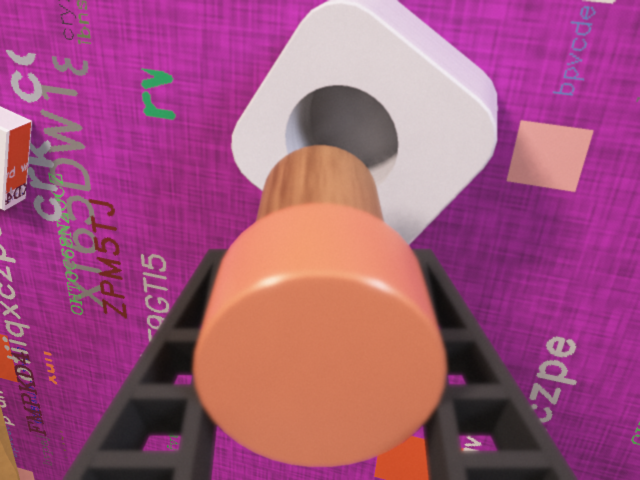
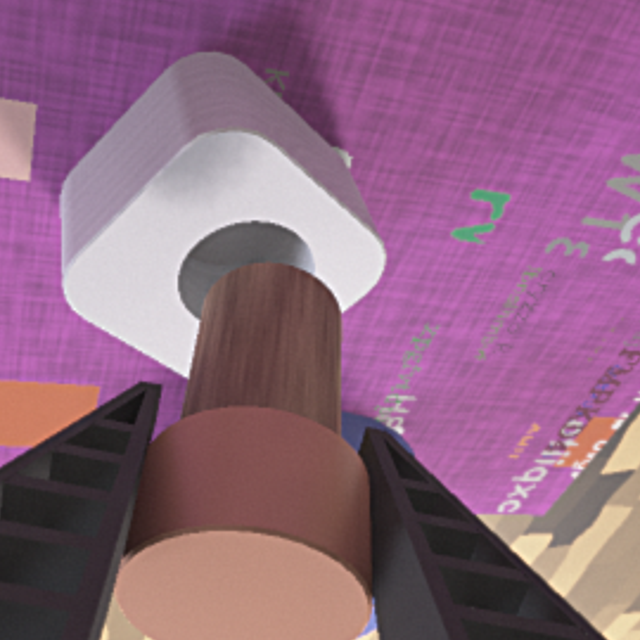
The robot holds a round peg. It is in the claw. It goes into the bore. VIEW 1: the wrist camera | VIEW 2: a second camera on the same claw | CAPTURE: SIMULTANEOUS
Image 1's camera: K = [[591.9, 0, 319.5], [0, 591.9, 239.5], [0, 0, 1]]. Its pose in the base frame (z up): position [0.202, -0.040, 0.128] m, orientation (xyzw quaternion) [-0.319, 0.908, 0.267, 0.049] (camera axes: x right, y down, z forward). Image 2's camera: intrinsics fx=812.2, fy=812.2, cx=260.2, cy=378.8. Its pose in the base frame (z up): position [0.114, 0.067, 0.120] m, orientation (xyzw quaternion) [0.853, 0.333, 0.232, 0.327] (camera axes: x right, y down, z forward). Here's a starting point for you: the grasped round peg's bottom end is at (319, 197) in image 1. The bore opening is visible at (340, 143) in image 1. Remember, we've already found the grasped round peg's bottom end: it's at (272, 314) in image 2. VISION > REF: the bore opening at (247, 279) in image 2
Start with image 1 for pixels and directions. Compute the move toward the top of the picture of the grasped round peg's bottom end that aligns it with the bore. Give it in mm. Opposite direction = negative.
6.2

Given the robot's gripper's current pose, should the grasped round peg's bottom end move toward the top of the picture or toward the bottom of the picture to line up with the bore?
up

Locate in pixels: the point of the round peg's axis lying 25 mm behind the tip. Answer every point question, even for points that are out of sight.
(319, 255)

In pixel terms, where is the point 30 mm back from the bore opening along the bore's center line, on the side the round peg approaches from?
(303, 193)

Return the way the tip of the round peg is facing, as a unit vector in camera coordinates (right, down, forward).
[0.00, -0.47, 0.88]

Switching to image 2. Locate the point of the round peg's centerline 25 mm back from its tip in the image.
(261, 418)

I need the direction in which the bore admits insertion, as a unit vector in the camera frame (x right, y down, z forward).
[-0.18, -0.71, 0.68]

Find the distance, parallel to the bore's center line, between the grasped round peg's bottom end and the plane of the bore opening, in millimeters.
17.5 mm

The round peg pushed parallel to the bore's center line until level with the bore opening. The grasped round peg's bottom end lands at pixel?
(254, 253)

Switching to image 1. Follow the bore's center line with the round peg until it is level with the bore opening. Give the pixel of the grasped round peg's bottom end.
(339, 168)
